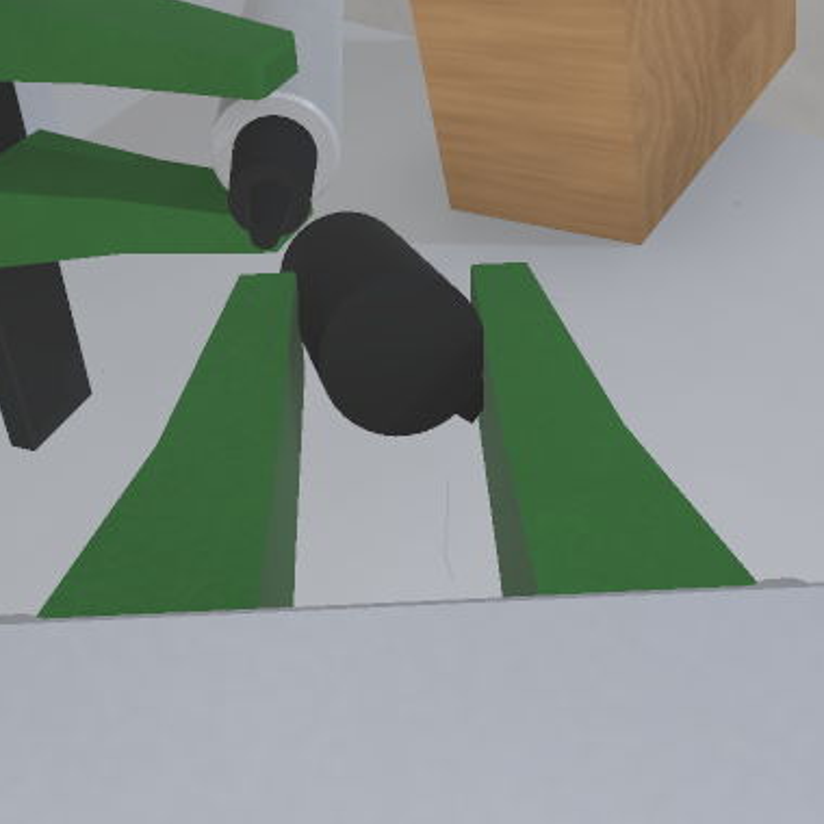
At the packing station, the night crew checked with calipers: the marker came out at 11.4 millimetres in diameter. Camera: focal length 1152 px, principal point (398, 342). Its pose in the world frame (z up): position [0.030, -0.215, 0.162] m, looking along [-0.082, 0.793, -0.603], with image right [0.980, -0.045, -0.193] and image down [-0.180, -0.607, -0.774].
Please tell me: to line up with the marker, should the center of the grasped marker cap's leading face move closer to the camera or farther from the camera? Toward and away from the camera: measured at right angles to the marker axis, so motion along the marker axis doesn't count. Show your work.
Leading end at (345, 277), marker at (264, 237)
Gap along the axis ≈ 13.6 mm
Pushed straight on, it lands at (346, 217)
Its miss has a component of 26.0 px closer to the camera
Scale that way ≈ 7.49 px/mm
Offset = 26.0 / 7.49 = 3.5 mm
=> Farther
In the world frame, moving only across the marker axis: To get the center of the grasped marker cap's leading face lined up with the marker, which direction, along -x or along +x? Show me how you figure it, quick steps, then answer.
Move right ≈ -9.4 mm, along [0.95, -0.02, -0.30]
Move farther from the camera ≈ 3.5 mm, along [-0.30, -0.06, -0.95]
x: -9.4 × 0.95 + 3.5 × -0.3 = -10.0 mm
=> -x
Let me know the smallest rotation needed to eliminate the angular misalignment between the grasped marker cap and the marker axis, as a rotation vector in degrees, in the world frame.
[15, -1, -14]
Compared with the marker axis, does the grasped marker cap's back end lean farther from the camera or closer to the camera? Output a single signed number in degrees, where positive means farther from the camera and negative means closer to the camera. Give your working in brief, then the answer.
Leading end at (345, 277)
20 mm back along its center line: (382, 326)
If it were straight, that would be at (344, 387)
The difference has a component of 55.4 px closer to the camera
At about 8.91 px/mm, that's 55.4 / 8.91 = 6.2 mm
Its back end leans asin(6.2 / 20) = 18° that way, so its leading end points farther from the camera
=> -18
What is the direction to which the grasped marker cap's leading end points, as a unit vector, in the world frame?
[-0.23, 0.92, -0.31]
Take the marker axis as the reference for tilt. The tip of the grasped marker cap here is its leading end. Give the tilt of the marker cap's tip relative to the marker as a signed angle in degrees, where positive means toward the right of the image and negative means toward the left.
-8°
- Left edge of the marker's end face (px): (250, 235)
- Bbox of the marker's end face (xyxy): [249, 224, 279, 249]
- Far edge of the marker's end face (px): (263, 249)
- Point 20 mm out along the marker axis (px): (252, 330)
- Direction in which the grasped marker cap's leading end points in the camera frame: [-0.21, -0.28, 0.94]
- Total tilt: 20 degrees
